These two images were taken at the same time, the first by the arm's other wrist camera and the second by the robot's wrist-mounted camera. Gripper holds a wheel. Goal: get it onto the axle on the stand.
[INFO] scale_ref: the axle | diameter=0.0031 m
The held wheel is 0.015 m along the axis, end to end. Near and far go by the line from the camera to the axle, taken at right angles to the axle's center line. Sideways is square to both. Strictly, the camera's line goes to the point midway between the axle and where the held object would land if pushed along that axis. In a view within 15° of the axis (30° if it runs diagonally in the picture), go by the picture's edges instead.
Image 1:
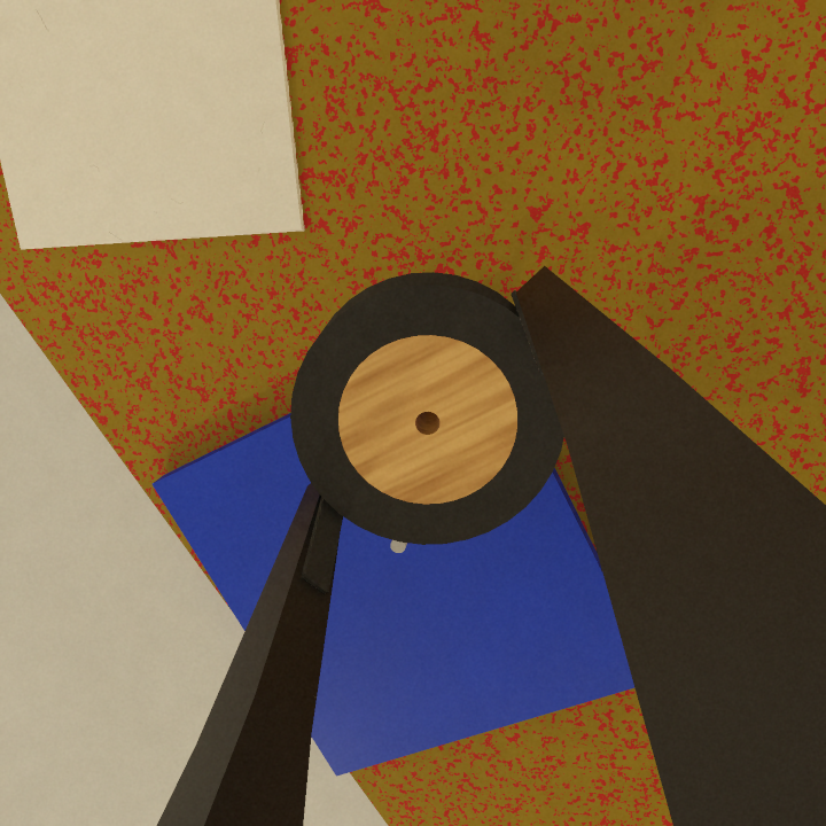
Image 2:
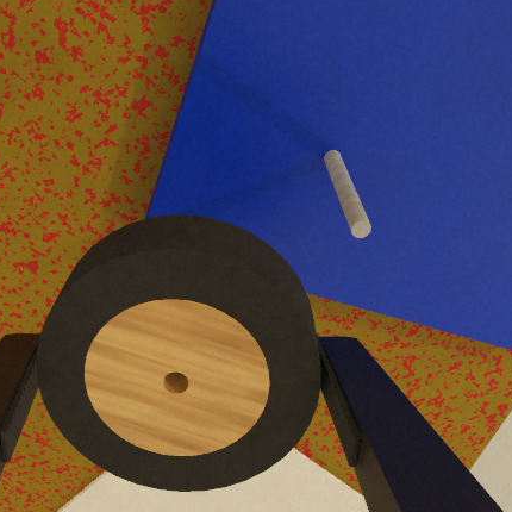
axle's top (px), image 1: (397, 546)
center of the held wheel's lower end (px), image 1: (428, 395)
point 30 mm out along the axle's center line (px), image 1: (362, 635)
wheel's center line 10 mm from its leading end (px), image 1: (427, 413)
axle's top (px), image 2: (361, 229)
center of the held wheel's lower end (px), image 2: (184, 336)
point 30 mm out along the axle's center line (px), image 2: (406, 340)
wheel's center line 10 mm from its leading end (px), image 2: (178, 366)
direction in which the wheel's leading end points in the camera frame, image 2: [0.11, -0.52, 0.85]
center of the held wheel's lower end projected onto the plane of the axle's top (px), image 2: (184, 324)
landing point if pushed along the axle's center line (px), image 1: (431, 389)
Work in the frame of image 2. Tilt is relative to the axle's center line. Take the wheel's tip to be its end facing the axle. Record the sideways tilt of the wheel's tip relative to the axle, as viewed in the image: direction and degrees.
Right, 3°
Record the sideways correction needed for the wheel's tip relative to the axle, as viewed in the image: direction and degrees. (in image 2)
Left, 3°
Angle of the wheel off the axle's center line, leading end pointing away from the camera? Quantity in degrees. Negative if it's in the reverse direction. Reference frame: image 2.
+8
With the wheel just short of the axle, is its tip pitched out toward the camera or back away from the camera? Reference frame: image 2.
Back away from the camera
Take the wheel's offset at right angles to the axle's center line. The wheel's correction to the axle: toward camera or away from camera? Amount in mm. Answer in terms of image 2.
Toward camera, 12.0 mm.
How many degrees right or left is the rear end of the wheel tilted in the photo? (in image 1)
8° right.
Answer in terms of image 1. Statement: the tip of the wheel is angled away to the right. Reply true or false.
false
